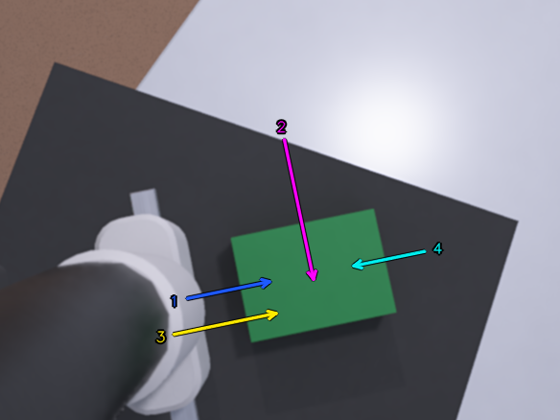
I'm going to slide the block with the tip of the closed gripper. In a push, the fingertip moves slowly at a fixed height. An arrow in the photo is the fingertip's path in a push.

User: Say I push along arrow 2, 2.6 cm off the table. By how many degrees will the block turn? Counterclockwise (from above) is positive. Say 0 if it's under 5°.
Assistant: 0

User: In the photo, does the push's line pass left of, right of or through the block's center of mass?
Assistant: Through it

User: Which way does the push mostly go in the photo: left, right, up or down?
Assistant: down
